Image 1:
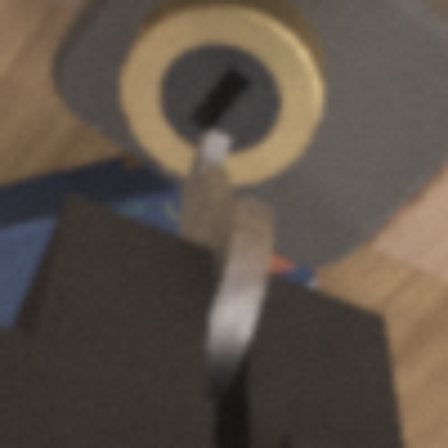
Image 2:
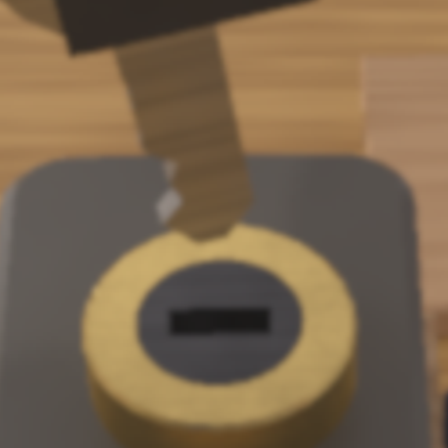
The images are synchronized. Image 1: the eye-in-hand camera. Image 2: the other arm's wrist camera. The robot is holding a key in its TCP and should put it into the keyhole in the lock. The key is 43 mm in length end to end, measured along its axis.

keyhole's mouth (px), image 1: (219, 100)
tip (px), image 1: (207, 148)
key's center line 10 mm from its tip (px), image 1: (205, 196)
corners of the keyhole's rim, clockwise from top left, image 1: (231, 65), (253, 81), (208, 133), (186, 118)
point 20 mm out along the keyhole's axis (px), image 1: (191, 198)
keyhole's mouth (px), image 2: (220, 321)
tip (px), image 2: (210, 232)
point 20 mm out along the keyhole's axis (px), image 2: (206, 148)
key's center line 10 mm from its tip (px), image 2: (187, 136)
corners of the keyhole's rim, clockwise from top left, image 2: (168, 308), (271, 306), (271, 334), (167, 336)
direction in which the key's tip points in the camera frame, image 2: [0.01, 0.67, 0.75]
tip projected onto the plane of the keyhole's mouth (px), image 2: (217, 320)
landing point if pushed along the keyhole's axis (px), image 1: (222, 99)
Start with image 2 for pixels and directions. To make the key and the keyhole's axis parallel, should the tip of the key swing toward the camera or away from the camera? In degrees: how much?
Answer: 4.0 deg away
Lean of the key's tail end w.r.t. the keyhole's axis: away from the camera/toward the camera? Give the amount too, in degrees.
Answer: 4.0 deg away
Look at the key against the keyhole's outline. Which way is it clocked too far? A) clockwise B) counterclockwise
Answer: B
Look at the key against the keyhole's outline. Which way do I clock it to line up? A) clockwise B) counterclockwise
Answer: A
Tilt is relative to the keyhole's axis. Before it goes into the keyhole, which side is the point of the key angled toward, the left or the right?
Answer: It's angled toward the right.
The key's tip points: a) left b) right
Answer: b
